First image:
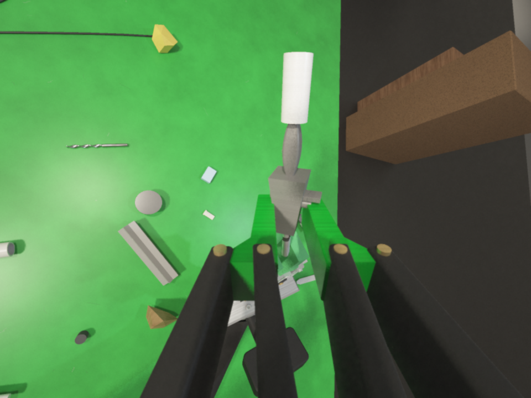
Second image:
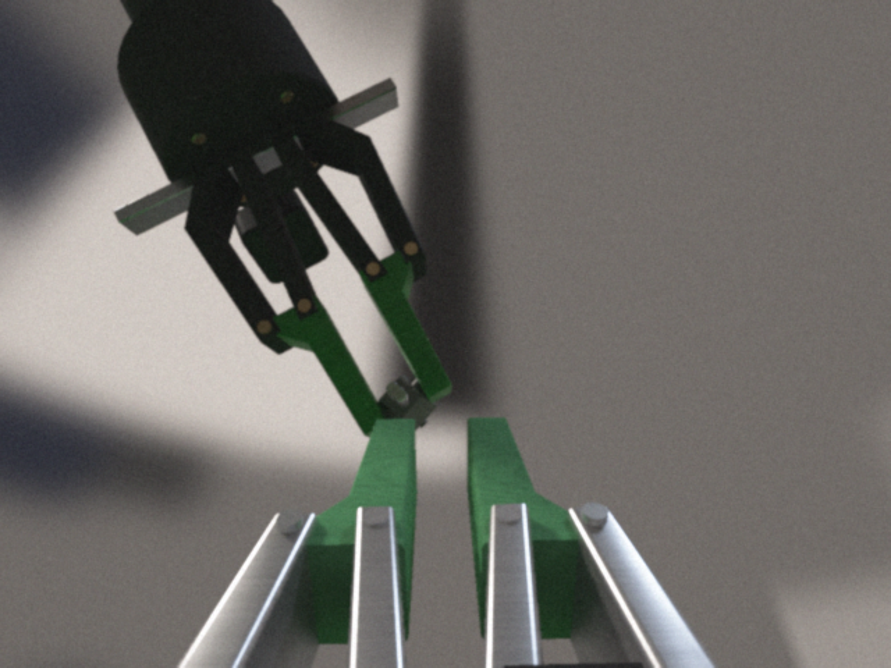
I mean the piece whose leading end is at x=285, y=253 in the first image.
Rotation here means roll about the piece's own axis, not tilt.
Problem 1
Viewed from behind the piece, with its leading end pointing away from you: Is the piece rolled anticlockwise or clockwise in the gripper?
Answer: Clockwise
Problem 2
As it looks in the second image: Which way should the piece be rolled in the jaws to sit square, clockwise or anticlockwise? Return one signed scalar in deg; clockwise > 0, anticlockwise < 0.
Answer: 18
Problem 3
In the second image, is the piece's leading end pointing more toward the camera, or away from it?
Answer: Toward
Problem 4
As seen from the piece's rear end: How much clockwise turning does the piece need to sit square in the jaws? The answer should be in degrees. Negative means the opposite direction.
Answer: -18
